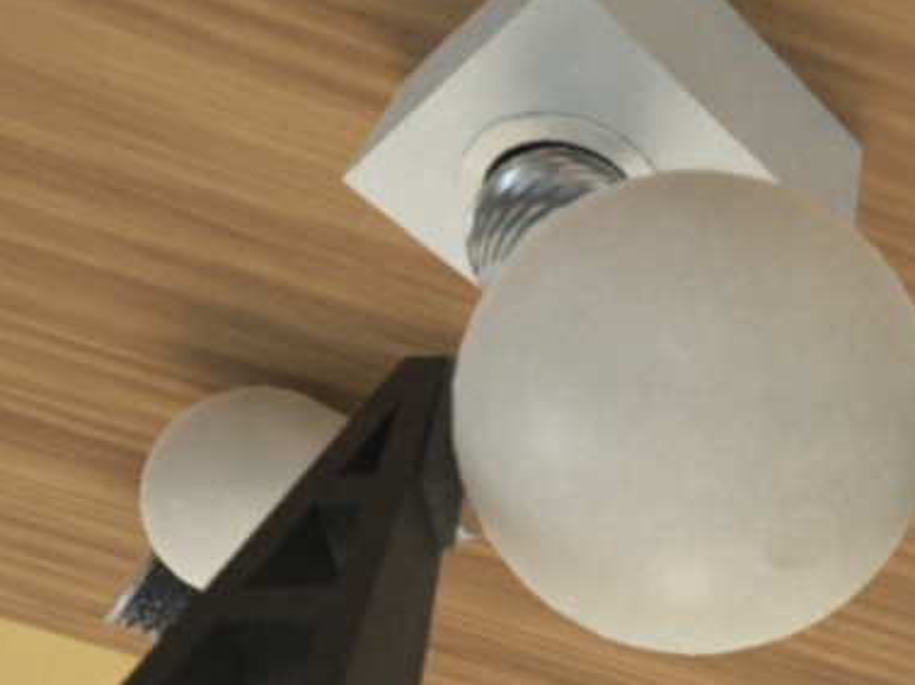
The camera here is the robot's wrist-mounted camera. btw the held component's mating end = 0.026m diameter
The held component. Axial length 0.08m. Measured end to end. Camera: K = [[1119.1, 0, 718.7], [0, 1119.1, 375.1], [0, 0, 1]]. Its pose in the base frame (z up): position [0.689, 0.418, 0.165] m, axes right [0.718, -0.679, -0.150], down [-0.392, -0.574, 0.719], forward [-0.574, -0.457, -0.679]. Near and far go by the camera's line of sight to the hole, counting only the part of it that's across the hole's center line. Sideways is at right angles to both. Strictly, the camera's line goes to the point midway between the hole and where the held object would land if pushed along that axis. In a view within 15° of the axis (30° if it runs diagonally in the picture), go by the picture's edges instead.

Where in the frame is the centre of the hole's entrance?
(564, 211)
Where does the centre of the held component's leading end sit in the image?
(550, 232)
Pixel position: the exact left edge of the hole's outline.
(483, 177)
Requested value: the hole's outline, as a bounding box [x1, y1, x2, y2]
[480, 139, 647, 276]
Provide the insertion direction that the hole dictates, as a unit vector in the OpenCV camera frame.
[0.15, -0.72, 0.68]
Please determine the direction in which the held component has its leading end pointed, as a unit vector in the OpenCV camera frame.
[-0.39, -0.43, 0.81]
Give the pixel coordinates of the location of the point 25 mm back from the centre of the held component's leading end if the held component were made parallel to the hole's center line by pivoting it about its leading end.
(501, 354)
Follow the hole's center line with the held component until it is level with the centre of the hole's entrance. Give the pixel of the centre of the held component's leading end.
(574, 173)
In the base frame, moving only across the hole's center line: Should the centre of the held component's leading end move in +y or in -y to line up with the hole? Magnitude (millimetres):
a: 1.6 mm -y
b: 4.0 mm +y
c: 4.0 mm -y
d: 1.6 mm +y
c
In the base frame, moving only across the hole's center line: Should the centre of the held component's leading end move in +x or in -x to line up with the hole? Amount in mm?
7.0 mm -x
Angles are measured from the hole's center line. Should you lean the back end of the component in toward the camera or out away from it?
away
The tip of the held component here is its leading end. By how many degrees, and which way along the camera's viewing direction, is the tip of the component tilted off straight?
30° away from the camera
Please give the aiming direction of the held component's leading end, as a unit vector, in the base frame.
[-0.58, 0.14, -0.80]
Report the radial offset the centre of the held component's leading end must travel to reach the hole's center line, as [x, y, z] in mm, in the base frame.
[-7.0, -4.0, 0.0]
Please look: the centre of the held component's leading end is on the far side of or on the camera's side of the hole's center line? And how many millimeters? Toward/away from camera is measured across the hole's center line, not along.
8.0 mm to the camera's side
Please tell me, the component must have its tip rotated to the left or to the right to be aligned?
To the right.
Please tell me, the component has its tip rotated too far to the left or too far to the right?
Too far to the left.
